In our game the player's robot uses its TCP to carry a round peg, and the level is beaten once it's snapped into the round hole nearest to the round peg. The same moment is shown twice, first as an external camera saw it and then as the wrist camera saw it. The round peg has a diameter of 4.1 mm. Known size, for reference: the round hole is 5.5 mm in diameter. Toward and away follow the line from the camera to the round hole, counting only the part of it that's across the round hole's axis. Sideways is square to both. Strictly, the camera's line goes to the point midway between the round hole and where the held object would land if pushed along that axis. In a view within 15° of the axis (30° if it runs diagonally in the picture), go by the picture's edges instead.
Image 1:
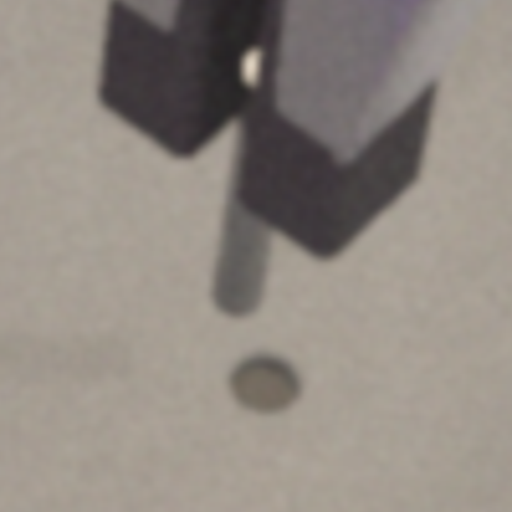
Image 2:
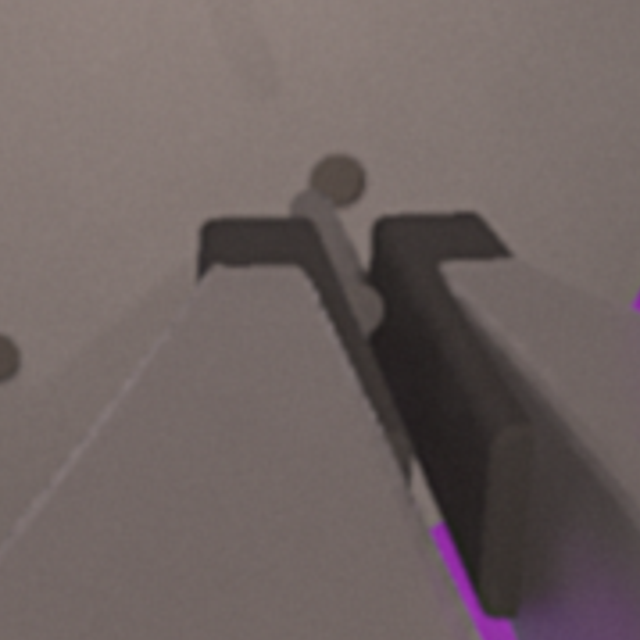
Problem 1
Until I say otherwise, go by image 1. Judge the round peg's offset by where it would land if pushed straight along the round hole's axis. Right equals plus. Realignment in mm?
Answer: 3.2 mm

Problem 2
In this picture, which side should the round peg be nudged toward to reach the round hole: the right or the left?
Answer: It should be nudged toward the right.

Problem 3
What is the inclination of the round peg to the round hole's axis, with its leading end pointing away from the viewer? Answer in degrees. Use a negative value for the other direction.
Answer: 0

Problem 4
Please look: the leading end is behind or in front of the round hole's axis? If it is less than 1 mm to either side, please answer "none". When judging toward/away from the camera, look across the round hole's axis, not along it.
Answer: behind
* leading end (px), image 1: (237, 295)
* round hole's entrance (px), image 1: (264, 381)
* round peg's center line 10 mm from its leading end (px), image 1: (248, 219)
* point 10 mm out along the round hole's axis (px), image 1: (277, 308)
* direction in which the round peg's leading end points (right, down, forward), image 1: [-0.05, 0.60, 0.80]
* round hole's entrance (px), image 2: (337, 183)
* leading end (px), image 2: (311, 210)
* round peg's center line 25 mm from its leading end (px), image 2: (348, 295)
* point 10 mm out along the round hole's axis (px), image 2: (352, 210)
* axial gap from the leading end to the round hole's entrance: 8.6 mm
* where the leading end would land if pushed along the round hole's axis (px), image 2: (300, 187)
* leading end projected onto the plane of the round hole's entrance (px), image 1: (227, 358)
